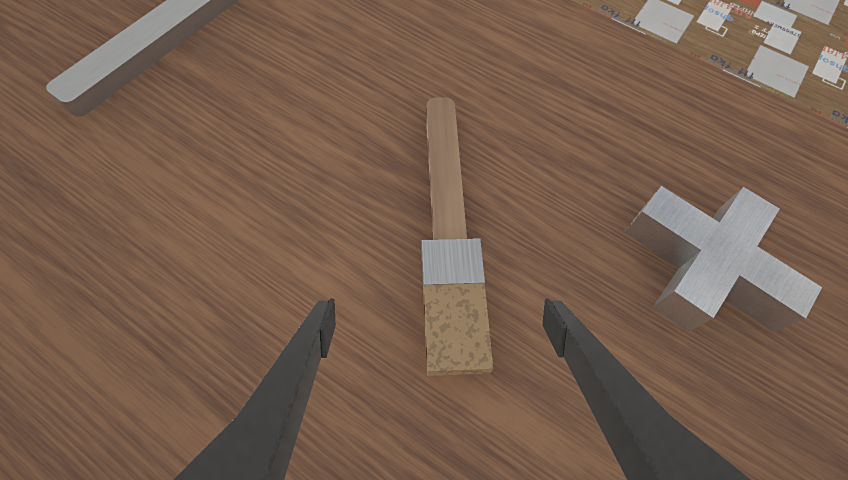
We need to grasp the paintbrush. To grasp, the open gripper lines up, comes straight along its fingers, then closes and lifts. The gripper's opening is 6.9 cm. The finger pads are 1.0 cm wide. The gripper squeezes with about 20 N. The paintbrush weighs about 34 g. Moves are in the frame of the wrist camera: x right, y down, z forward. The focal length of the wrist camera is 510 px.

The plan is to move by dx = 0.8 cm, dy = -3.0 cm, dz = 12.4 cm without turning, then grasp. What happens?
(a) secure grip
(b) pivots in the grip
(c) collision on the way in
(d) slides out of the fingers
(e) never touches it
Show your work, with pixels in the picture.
Open fingertips: [387, 228] and [507, 229]
Their height above the table: 0.5 cm
Way in: clear.
The fingers overlap it by 1.7 cm from their tips.
Width at the pads: 3.1 cm
Once gripped, the pads press on it head-on.
Weight: about 34 g
Center of mass: [449, 237]
The pads can hold that.
Answer: a
